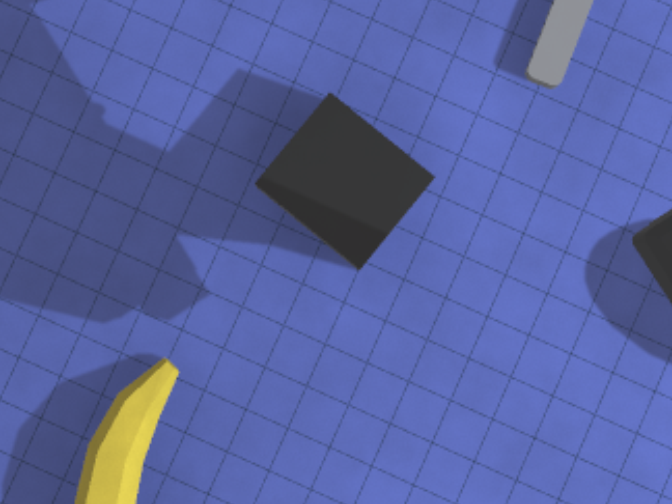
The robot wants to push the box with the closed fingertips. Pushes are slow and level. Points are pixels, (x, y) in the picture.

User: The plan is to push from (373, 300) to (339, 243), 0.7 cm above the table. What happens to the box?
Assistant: It slides, and turns clockwise by about 15° (seen from above).
